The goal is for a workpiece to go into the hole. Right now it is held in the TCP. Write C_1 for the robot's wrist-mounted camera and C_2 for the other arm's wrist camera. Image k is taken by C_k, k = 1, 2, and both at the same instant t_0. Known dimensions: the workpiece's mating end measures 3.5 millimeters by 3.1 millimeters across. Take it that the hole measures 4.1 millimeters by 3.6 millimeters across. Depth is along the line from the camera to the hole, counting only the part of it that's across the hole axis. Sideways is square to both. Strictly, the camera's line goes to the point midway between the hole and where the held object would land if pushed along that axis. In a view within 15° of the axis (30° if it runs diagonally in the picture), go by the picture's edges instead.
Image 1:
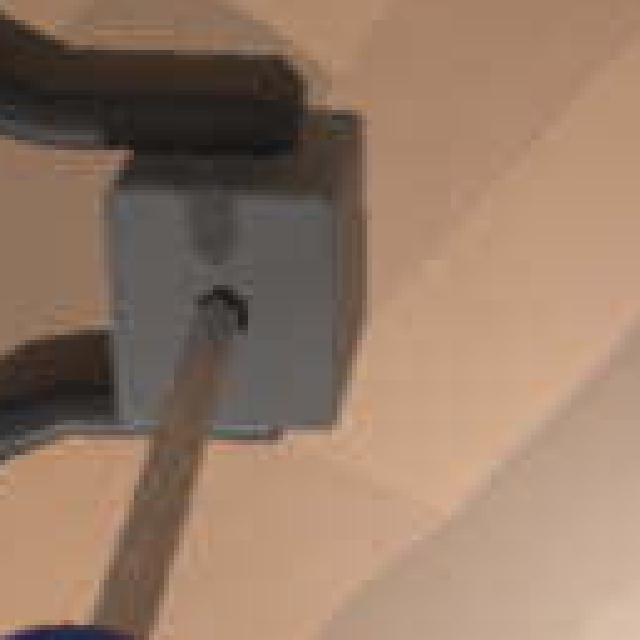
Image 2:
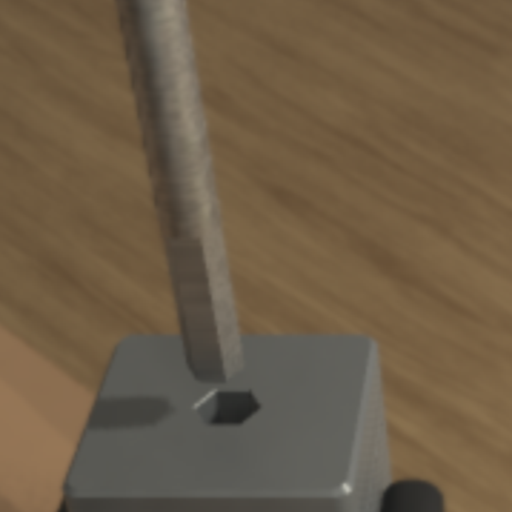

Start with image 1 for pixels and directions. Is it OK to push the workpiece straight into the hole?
Yes. It's lined up and straight, so slide it straight in.
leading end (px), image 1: [217, 322]
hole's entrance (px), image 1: [223, 313]
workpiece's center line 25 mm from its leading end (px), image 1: [179, 444]
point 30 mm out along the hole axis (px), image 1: [162, 459]
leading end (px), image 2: [216, 369]
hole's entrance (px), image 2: [227, 406]
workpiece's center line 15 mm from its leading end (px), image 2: [176, 144]
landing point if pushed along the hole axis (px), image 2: [223, 406]
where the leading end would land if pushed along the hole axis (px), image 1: [223, 310]
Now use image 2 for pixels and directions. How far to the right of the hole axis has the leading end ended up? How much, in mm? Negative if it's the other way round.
0
